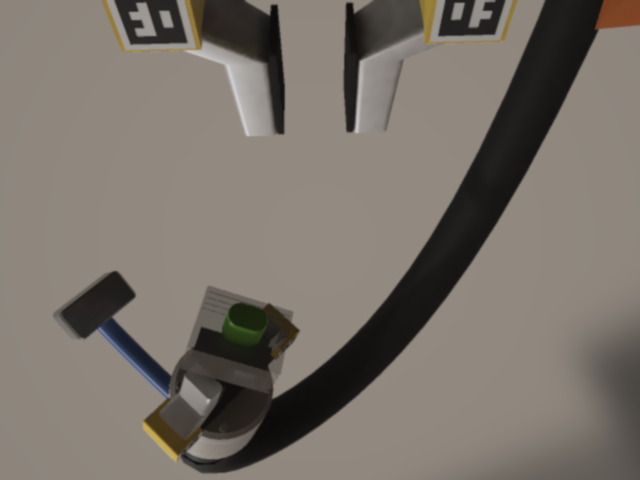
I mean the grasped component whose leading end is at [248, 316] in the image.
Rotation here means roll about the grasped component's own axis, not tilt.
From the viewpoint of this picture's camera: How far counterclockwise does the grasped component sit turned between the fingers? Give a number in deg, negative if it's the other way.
29
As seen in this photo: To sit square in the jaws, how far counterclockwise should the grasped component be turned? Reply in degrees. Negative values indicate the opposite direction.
-29
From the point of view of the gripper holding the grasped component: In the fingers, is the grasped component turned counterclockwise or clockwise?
Clockwise
